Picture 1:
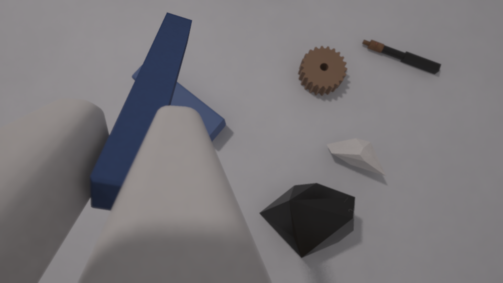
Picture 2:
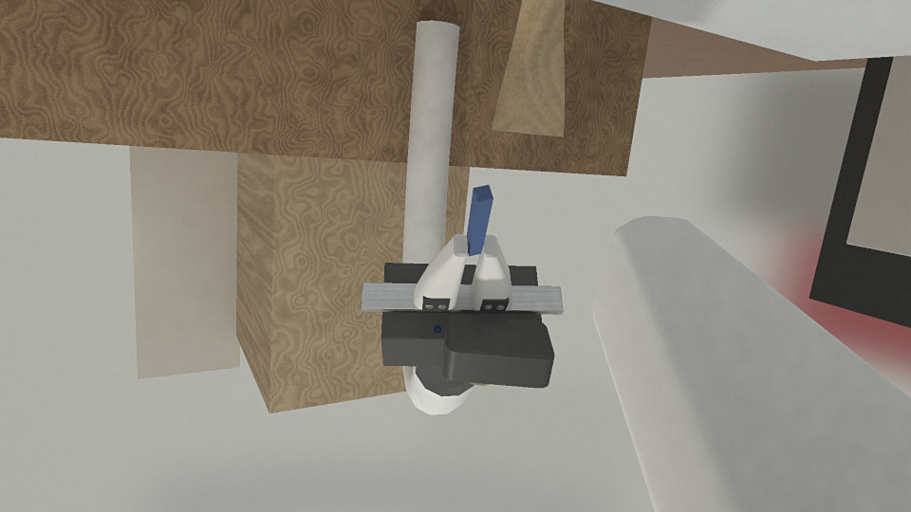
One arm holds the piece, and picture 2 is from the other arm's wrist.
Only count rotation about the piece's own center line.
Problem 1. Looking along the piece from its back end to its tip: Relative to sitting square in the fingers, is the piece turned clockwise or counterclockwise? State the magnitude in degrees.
14° clockwise

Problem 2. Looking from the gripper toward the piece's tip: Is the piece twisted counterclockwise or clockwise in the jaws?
Clockwise

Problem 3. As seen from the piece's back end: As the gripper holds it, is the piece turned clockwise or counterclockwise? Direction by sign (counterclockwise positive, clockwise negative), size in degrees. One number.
-14

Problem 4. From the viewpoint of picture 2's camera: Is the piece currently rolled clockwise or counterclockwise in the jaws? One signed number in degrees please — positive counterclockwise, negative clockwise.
+14
